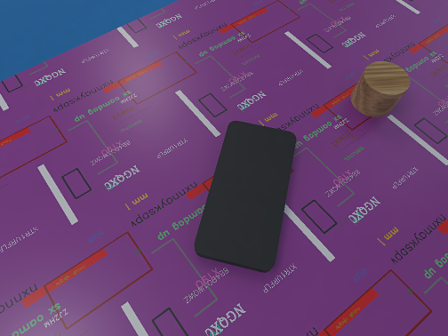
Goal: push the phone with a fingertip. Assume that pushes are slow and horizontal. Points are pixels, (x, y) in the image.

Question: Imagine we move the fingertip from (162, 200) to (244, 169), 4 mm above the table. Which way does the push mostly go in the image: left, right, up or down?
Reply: right

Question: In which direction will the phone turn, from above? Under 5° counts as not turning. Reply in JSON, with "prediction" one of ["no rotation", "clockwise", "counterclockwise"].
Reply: {"prediction": "clockwise"}
